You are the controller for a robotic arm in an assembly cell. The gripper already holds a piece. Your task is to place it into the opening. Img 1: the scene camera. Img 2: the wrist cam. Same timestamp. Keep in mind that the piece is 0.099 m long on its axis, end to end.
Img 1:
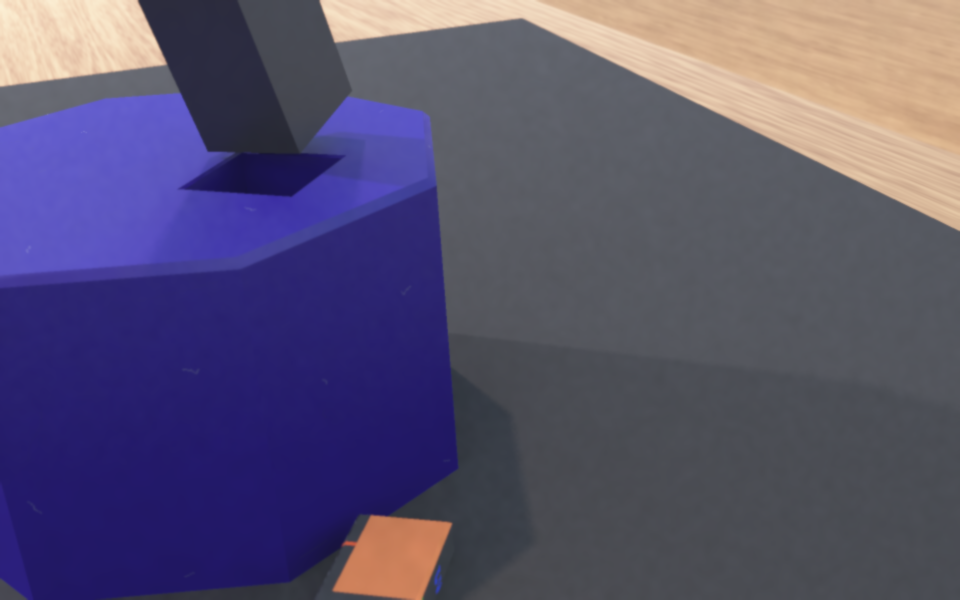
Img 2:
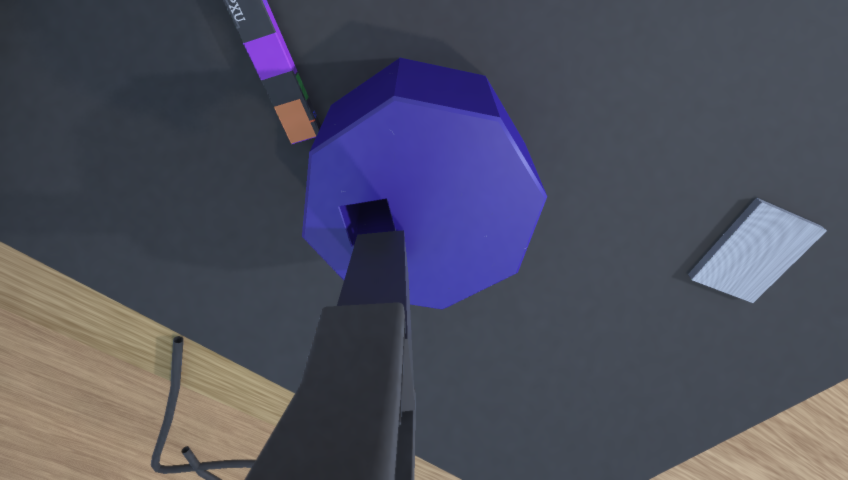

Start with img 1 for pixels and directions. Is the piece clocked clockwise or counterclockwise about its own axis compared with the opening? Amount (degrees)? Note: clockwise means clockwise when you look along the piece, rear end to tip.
6.3 degrees clockwise
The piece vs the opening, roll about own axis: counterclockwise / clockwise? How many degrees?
6.3 degrees clockwise
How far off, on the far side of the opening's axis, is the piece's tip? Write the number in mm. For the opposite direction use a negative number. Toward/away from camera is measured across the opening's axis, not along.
14
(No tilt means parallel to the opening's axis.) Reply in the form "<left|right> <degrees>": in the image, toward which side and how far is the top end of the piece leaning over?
left 13.4
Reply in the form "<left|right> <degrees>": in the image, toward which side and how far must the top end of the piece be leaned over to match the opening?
right 13.4
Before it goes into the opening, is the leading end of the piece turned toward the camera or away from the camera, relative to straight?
away
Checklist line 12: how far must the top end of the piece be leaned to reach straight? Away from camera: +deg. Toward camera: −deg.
11.5°
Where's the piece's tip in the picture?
[280, 120]
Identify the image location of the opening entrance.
[264, 171]
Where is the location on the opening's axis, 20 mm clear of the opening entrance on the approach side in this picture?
[247, 56]
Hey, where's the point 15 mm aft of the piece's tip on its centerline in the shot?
[250, 47]
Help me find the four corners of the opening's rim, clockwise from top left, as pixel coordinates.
[181, 188], [241, 150], [343, 155], [290, 195]
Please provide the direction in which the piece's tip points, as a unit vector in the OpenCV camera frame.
[0.24, 0.75, 0.61]
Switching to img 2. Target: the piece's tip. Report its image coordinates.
[383, 254]
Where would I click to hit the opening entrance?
[368, 223]
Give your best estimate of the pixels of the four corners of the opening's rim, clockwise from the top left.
[339, 207], [386, 199], [397, 239], [352, 246]
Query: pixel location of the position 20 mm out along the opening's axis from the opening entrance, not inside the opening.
[364, 250]
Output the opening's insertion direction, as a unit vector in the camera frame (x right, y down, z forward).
[0.00, -0.55, 0.84]
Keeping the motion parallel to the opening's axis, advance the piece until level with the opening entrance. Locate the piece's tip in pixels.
[384, 248]
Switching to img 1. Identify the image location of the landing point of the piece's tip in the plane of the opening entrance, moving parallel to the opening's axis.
[284, 146]
